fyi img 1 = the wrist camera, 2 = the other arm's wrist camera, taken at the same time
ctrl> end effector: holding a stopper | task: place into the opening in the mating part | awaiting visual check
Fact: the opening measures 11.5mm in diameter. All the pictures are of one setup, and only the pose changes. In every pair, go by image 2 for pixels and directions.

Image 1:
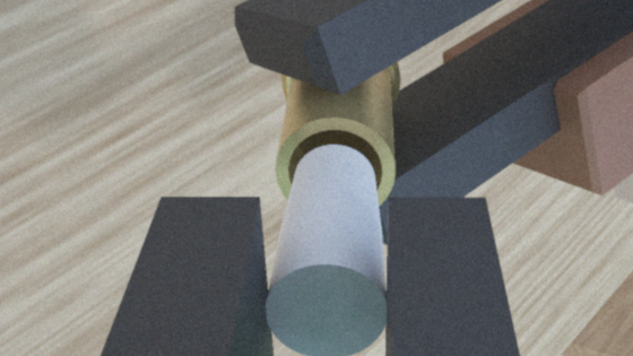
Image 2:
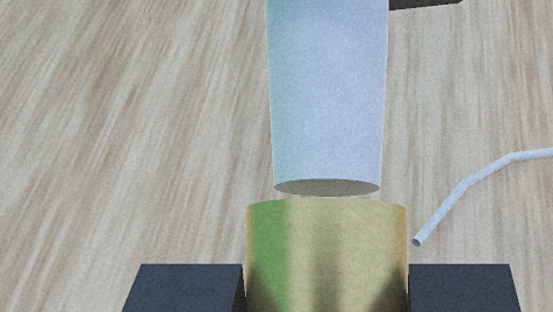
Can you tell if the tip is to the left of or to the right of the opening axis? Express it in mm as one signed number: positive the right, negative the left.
0.0
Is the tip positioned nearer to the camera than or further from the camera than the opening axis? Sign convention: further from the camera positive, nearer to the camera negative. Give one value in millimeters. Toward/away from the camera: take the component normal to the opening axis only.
0.0
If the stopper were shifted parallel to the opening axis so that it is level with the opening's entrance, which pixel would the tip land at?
[326, 210]
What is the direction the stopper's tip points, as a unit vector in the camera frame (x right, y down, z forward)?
[0.00, 1.00, -0.03]

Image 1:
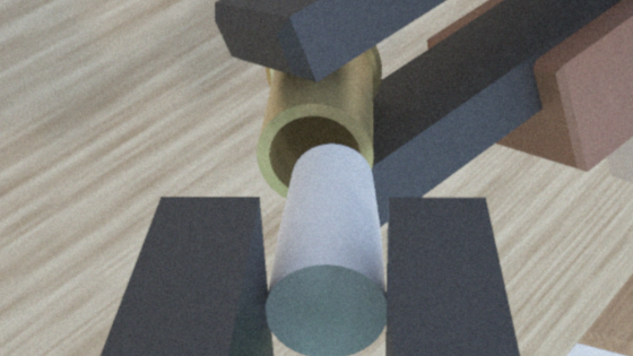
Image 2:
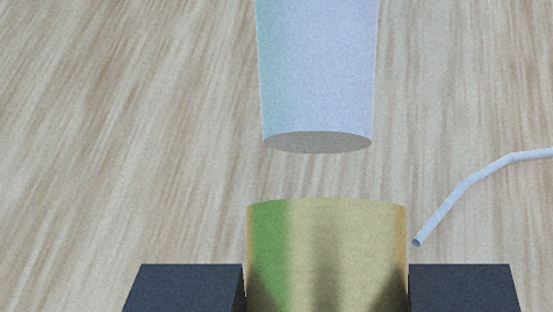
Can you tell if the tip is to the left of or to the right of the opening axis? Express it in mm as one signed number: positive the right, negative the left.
-0.9
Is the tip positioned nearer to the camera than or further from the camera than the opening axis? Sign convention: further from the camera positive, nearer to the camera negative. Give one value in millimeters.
-2.2
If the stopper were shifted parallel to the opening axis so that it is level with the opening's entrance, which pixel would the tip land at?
[317, 206]
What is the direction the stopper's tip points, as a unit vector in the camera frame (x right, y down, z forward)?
[0.01, 1.00, -0.02]
